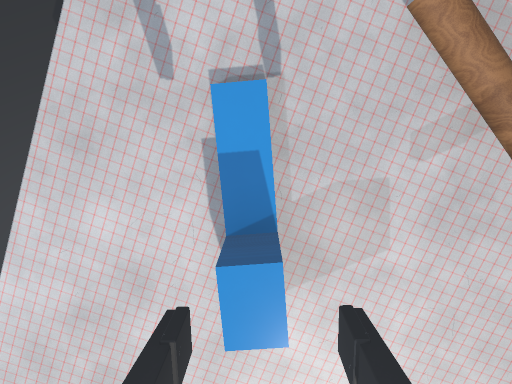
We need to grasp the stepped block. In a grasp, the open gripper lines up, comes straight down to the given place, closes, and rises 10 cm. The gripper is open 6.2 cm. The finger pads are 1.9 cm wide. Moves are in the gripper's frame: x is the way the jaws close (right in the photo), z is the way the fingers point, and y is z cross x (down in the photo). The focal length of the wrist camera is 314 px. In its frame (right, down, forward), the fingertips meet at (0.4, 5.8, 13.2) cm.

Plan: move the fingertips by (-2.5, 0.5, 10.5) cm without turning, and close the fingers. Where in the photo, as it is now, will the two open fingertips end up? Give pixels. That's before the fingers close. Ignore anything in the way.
(189, 250) and (271, 249)

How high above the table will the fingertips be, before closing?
1.2 cm

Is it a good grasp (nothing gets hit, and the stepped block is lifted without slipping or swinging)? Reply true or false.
false
